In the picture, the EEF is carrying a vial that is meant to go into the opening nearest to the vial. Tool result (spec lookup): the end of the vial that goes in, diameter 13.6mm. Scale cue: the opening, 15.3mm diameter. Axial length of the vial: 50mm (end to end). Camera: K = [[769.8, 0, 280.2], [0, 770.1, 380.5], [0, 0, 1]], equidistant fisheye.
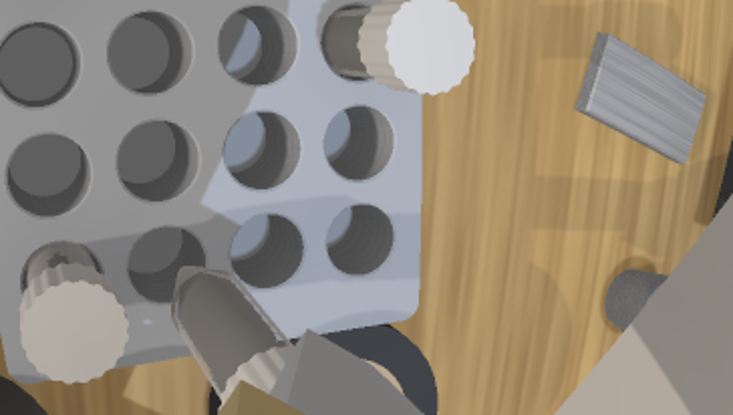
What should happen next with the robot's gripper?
Swing the vial's tail end 5.6 deg to the left and 11.2 deg toward the top of the picture, pivoting on its tip. Move the vial 2 mm to the left. Then guide it straight in.
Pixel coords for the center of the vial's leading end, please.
(186, 273)
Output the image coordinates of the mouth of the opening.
(167, 266)
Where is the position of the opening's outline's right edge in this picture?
(206, 262)
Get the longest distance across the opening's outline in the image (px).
80
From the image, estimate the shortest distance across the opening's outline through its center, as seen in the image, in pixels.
74
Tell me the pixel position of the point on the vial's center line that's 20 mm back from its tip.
(224, 327)
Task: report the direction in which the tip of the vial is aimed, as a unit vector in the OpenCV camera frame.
[-0.41, -0.55, 0.73]
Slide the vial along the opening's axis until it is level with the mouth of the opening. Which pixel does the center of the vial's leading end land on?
(178, 264)
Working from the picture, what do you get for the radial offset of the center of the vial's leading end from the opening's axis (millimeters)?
2
